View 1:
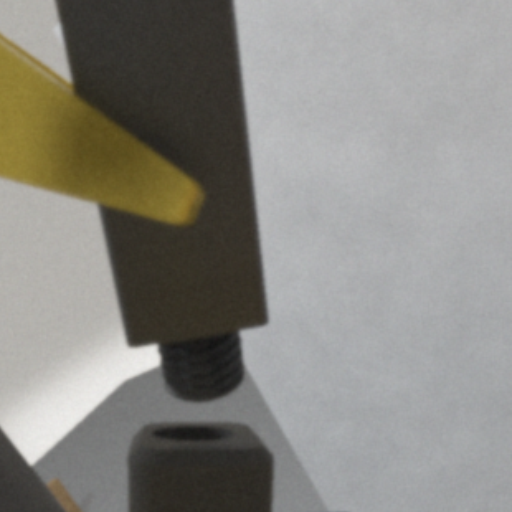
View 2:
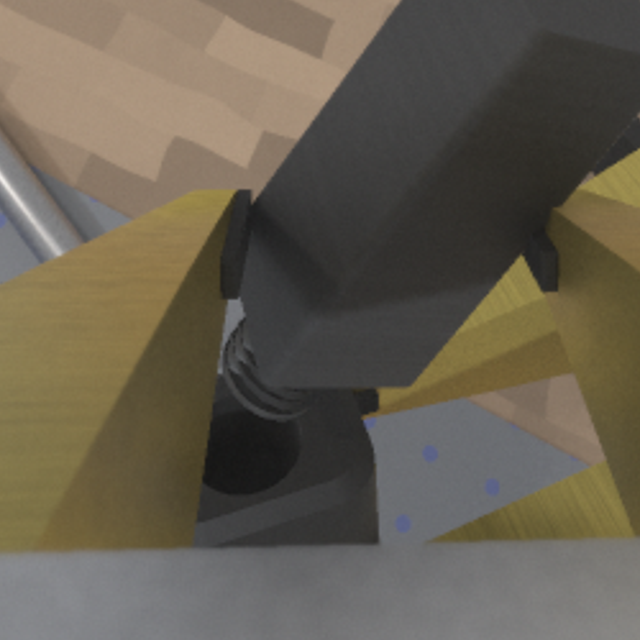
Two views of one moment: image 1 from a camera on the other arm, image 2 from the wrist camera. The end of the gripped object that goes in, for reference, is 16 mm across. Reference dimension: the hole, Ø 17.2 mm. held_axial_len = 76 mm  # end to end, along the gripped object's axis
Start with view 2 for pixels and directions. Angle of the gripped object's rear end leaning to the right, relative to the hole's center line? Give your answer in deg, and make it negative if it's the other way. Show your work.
Tip at (269, 373)
50 mm back along its center line: (445, 146)
If it were straight, that would be at (229, 106)
The difference has a component of 205.9 px to the right
At about 8.42 px/mm, that's 205.9 / 8.42 = 24.5 mm
Its rear end leans asin(24.5 / 50) = 29° that way, so its tip points to the left
So: 29

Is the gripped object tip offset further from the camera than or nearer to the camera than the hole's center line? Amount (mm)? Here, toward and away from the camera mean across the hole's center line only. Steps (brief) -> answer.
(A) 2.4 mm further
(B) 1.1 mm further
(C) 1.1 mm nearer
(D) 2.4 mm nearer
View 2: tip at (269, 373), hole at (245, 441)
View 1: tip at (204, 379), hole at (192, 433)
Let g be the gap along the axis, d the offset away from view 2's camera, and s the offset to the right in view 2
s ≈ 5.1 mm
In view 2 it looks 8.3 mm out along the axis: 0.56 g + 0.83 d - 0.02 s = 8.3
In view 1 it looks 10.3 mm out along the axis: 0.98 g - 0.01 d - 0.18 s = 10.3
Solving: g = 11.5 mm, d = 2.4 mm
So: A

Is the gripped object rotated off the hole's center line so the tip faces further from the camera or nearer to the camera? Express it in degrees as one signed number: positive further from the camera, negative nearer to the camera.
8
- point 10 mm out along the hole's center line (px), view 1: (193, 384)
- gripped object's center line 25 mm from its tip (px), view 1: (185, 256)
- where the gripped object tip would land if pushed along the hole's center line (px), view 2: (275, 420)
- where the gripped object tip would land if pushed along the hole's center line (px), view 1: (203, 438)
